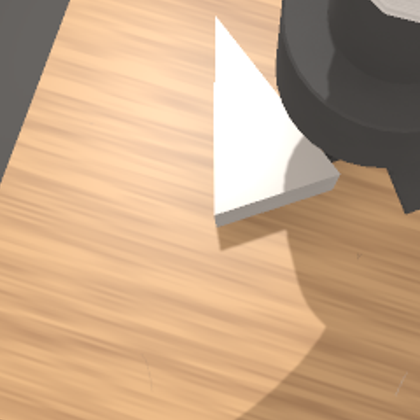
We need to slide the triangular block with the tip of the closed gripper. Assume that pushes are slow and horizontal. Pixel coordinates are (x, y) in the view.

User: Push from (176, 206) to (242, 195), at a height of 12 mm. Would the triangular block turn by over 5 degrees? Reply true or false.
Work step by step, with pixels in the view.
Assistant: In the view, it goes mostly right.
The center of mass is at (255, 142).
The push's line passes below the center of mass.
Pushing right, below the center of mass, turns it counterclockwise.
Answer: true
